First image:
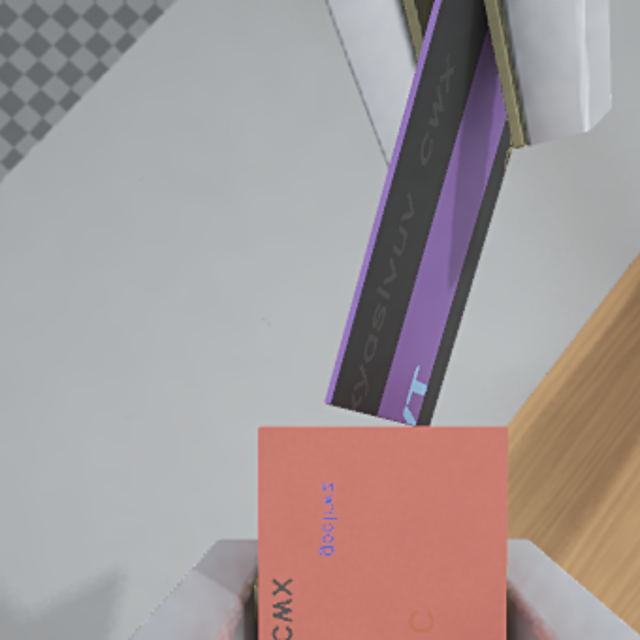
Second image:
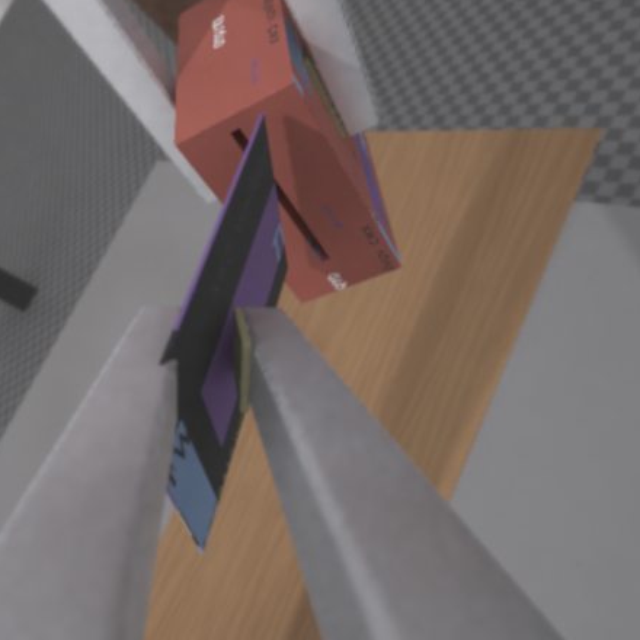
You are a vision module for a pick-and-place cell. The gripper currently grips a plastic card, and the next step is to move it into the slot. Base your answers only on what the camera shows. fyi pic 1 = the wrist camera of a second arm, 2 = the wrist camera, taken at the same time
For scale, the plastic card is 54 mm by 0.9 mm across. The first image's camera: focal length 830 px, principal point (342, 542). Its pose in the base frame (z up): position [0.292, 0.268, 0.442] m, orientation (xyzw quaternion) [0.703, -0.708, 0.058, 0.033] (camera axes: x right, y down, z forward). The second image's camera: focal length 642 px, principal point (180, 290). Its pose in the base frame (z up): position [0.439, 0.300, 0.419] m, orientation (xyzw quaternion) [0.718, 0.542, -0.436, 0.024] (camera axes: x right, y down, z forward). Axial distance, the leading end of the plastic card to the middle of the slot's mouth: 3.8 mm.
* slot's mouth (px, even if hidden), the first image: (382, 444)
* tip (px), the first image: (385, 419)
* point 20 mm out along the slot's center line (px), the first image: (382, 327)
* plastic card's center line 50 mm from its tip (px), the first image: (475, 108)
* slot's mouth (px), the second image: (284, 201)
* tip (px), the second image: (276, 198)
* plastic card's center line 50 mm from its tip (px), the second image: (224, 349)
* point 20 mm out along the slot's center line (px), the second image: (291, 254)
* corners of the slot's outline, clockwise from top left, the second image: (229, 133), (239, 127), (330, 258), (321, 262)
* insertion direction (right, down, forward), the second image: [0.02, -0.76, 0.65]
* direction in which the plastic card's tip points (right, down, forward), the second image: [0.31, -0.75, 0.58]
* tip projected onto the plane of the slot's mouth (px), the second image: (275, 189)
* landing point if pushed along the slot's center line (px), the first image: (385, 442)
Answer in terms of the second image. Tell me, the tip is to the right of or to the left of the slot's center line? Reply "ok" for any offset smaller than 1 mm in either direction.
left
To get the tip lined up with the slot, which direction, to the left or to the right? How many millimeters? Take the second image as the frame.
right, 2.2 mm
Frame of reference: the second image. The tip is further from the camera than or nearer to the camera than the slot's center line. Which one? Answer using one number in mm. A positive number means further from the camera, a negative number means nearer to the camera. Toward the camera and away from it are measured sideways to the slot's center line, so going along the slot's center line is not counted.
-5.0
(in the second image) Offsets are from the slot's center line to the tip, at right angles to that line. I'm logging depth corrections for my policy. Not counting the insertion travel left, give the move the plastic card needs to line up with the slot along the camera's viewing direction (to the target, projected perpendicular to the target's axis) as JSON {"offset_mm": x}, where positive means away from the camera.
{"offset_mm": 5.0}
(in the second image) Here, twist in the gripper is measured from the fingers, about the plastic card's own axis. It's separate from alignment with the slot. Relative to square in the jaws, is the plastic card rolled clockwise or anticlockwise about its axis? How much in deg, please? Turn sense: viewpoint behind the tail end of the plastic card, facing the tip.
anticlockwise, 14°
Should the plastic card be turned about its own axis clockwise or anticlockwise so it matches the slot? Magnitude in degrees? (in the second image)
anticlockwise, 20°
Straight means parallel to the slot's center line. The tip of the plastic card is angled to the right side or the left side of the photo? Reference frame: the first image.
It is angled to the left side.
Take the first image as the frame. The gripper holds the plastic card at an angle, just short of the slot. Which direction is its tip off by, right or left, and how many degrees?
Left, 16 degrees
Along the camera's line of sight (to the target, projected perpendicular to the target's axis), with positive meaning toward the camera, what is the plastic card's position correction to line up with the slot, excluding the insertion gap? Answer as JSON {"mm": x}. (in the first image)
{"mm": -5.4}
